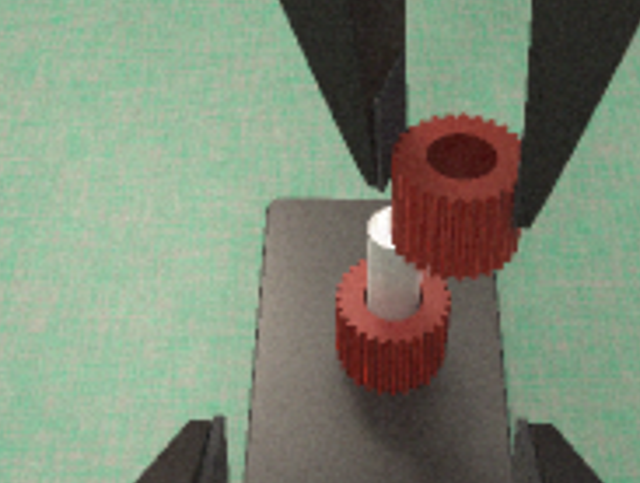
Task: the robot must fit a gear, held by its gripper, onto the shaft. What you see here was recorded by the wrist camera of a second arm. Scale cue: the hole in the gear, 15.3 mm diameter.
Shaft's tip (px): [396, 221]
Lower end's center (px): [454, 234]
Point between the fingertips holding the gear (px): [458, 185]
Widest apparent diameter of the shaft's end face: 40 px
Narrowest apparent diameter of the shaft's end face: 29 px
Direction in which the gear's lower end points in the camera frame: [0.00, 0.68, 0.73]
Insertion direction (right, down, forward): [0.00, 0.62, 0.78]
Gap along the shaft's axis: 1.2 mm
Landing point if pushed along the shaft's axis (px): [454, 238]
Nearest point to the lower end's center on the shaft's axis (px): [396, 218]

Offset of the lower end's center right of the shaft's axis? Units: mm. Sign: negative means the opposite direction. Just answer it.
13.7

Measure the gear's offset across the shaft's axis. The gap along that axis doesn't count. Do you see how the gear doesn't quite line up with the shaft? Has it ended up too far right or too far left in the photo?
It's ended up too far right.

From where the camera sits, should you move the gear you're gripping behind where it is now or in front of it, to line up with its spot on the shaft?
Behind

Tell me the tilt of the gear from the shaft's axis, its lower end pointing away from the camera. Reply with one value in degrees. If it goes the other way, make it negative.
-4
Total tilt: 4°
